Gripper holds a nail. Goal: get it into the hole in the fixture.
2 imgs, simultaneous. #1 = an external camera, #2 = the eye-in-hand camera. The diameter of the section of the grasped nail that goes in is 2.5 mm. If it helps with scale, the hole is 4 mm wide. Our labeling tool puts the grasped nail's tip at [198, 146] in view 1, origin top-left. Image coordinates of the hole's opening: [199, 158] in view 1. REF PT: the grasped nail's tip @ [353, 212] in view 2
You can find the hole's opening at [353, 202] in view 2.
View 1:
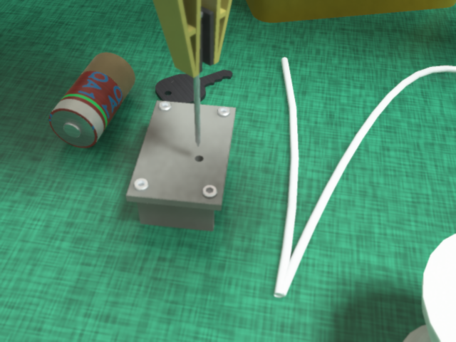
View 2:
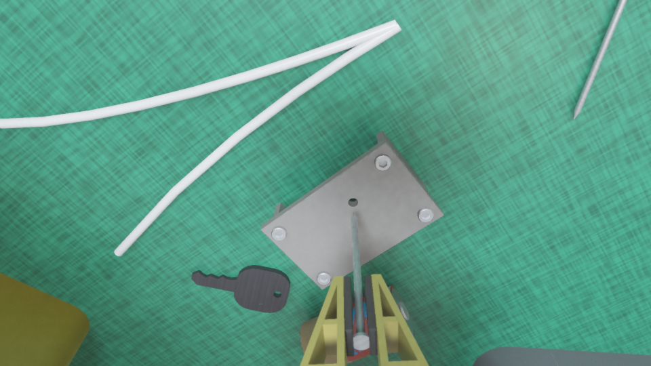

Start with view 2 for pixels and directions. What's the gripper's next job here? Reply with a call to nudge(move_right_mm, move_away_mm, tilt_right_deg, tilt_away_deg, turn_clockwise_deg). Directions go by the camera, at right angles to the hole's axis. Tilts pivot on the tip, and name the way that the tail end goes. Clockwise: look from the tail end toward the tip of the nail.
nudge(0.0, -0.5, 0, 0, 0)
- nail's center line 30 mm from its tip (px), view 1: [196, 92]
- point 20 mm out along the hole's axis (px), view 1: [198, 125]
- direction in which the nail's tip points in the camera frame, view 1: [-0.03, 0.68, 0.73]
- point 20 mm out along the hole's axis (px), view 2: [354, 230]
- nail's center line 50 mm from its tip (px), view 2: [359, 303]
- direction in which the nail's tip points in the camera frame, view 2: [0.02, -0.47, 0.88]
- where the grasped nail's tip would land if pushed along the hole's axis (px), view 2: [353, 203]
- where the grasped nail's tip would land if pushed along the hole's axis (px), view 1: [198, 158]
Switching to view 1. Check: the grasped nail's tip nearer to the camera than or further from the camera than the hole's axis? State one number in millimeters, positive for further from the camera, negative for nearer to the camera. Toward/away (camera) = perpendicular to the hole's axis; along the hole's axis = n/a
+0.4
